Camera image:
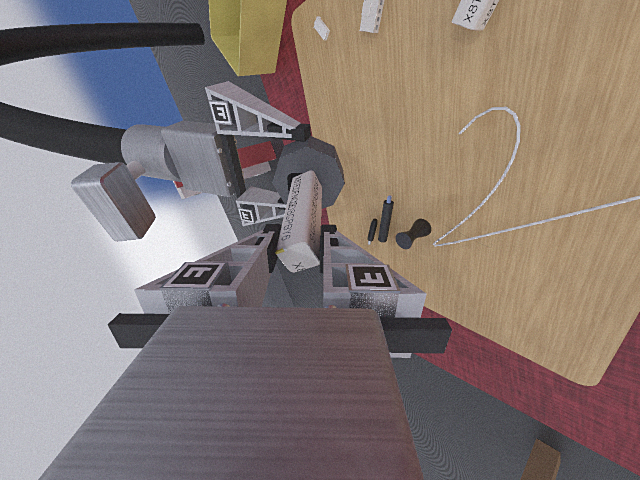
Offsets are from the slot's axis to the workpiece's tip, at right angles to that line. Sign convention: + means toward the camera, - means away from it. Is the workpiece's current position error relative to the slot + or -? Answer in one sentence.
The error is +.
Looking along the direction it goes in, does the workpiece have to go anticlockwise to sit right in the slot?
No
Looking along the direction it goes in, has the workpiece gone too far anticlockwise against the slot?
Yes
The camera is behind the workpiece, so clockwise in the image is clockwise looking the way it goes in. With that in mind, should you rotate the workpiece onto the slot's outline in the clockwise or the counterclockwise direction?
Rotate it in the clockwise direction.
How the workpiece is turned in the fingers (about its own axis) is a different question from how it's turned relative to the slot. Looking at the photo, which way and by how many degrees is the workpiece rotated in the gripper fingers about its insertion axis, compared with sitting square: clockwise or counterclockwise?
counterclockwise, 25°
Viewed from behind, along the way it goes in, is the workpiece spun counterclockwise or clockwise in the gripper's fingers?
counterclockwise
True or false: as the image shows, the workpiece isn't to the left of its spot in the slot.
True
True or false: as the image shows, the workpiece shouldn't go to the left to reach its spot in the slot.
False
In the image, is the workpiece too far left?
No
